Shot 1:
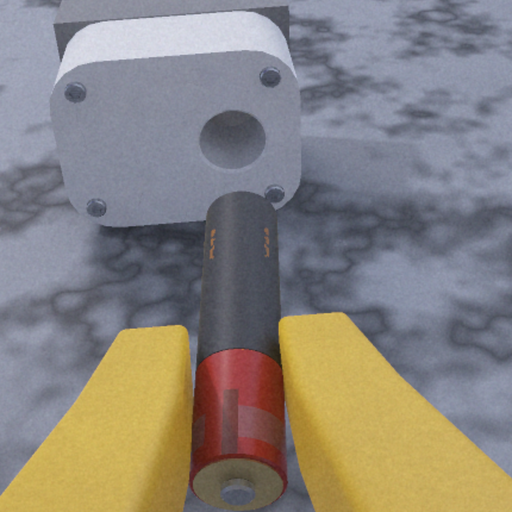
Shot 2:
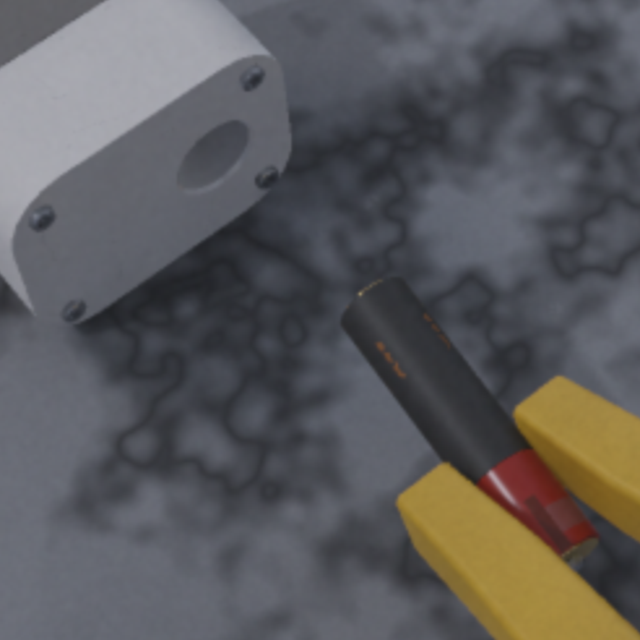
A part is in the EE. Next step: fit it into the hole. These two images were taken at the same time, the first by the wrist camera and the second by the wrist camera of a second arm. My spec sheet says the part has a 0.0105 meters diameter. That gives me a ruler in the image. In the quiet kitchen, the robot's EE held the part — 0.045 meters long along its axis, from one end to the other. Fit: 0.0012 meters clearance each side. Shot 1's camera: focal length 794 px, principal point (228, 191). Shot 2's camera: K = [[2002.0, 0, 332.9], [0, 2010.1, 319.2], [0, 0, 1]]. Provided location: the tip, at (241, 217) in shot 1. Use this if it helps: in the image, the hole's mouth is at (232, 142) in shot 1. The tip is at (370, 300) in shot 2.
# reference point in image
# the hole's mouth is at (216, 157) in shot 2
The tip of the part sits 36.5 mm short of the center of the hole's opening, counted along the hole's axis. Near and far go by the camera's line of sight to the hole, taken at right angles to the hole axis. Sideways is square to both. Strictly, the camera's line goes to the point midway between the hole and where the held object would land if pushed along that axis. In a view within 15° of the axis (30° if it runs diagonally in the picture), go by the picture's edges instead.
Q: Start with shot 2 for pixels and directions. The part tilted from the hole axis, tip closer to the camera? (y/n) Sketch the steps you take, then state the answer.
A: If it were straight, the part would be seen about 66° from end-on
It's seen about 69° from end-on
Its back end leans 69 - 66 = 3° farther from the camera, so its tip points closer to the camera
Final answer: Yes
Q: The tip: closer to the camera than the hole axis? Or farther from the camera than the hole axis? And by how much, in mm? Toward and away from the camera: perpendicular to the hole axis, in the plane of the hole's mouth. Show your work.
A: Shot 2: tip at (370, 300), hole at (216, 157)
Shot 1: tip at (241, 217), hole at (232, 142)
Let g be the gap along the axis, d the offset away from shot 2's camera, and s the offset to the right in shot 2
s ≈ 2.1 mm
In shot 2 it looks 28.0 mm out along the axis: 0.87 g + 0.5 d = 28.0
In shot 1 it looks 11.2 mm out along the axis: 0.49 g + 0.84 d - 0.24 s = 11.2
Solving: g = 36.4 mm, d = -7.3 mm
Final answer: 7.3 mm closer
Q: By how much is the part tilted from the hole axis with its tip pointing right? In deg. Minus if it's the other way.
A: 6
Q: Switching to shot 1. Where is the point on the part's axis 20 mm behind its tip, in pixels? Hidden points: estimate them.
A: (240, 316)
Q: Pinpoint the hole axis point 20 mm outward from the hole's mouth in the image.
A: (239, 199)
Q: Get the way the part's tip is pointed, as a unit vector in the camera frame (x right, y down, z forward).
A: [0.02, -0.61, 0.79]
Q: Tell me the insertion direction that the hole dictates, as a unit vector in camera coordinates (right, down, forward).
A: [-0.05, -0.54, 0.84]
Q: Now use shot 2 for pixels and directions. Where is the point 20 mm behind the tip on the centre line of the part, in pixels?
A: (457, 415)
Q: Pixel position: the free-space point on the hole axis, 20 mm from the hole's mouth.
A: (300, 248)
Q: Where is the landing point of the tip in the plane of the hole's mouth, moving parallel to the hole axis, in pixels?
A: (209, 128)
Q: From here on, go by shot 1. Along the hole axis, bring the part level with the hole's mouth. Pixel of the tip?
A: (229, 106)
